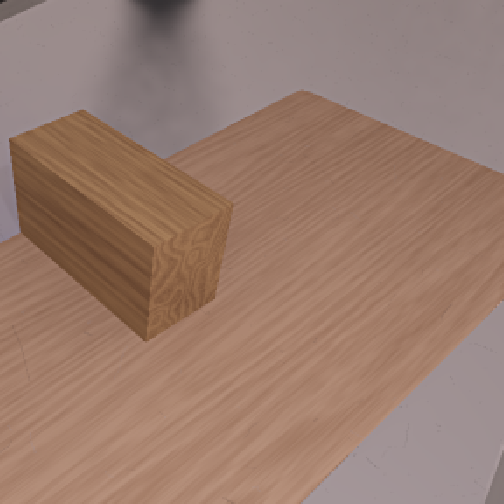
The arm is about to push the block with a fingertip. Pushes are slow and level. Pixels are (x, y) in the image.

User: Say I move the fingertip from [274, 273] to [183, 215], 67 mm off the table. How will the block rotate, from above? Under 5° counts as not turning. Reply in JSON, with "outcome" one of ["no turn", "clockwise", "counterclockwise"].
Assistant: {"outcome": "no turn"}
